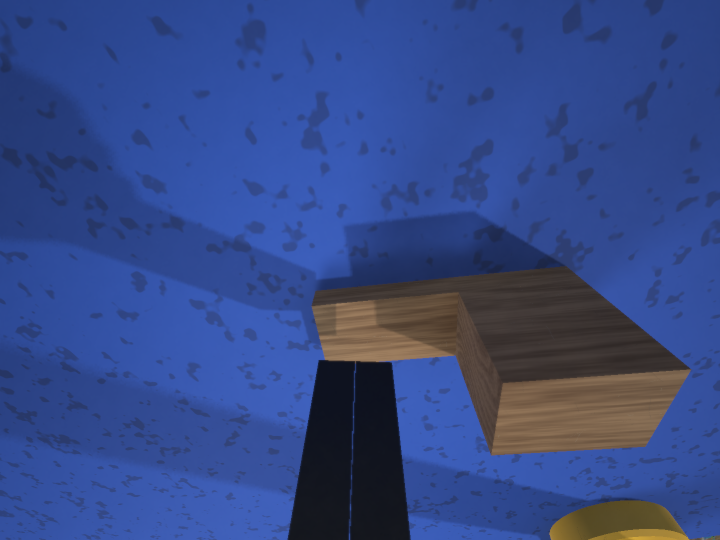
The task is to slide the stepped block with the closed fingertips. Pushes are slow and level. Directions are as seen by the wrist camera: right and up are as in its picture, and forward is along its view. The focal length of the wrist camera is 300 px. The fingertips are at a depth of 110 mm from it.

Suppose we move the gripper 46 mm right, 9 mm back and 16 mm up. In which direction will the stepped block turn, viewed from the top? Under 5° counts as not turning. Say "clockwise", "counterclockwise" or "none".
clockwise

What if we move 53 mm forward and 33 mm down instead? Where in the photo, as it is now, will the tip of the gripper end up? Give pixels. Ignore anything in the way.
(356, 403)

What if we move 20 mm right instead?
(408, 379)

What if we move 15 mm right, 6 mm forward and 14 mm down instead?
(395, 410)

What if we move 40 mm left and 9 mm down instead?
(245, 404)

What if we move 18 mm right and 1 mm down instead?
(403, 383)
